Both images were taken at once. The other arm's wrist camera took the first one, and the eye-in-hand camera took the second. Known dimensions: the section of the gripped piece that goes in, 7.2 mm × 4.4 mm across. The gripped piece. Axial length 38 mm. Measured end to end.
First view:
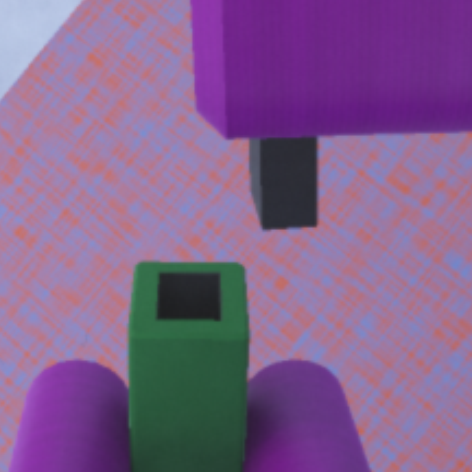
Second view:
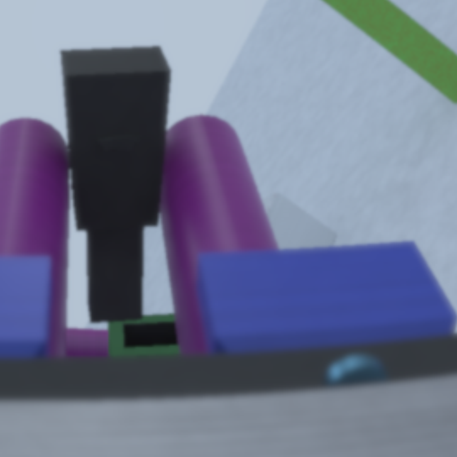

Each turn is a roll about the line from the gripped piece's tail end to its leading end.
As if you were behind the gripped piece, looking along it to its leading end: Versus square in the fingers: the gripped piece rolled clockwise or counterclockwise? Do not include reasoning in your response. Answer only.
Counterclockwise
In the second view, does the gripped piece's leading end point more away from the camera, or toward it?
Away
